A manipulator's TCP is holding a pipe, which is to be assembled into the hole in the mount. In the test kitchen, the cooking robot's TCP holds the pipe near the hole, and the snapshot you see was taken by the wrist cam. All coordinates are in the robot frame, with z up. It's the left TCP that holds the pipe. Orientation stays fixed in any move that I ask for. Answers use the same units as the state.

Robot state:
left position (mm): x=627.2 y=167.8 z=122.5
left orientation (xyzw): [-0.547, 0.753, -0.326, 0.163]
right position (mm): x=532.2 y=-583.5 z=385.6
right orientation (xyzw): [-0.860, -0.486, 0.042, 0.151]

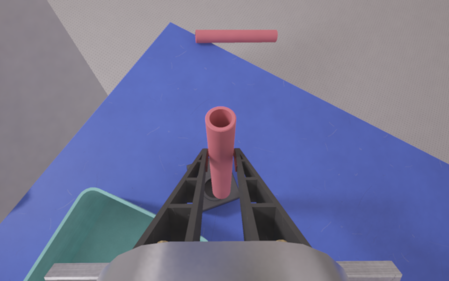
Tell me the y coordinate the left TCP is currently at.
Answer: 167.8 mm
